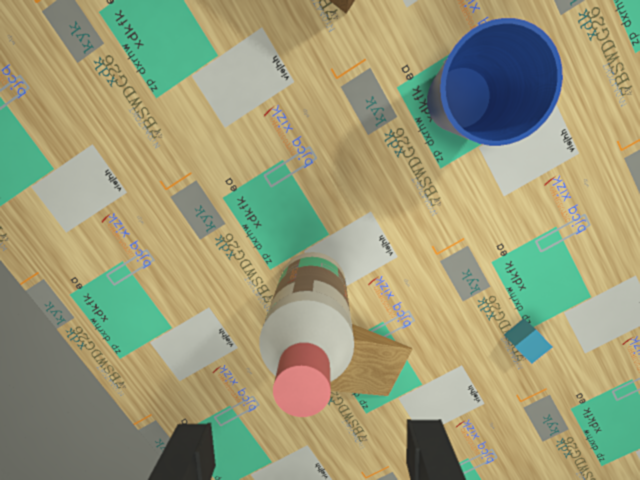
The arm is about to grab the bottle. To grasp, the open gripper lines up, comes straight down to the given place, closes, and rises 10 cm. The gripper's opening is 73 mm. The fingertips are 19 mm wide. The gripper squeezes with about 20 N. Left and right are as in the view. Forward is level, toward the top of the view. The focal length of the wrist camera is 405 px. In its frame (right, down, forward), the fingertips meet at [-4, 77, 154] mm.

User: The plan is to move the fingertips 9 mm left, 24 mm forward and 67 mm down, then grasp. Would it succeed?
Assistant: No

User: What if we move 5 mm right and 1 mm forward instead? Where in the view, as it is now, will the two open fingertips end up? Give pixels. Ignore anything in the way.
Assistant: [227, 440] and [420, 437]
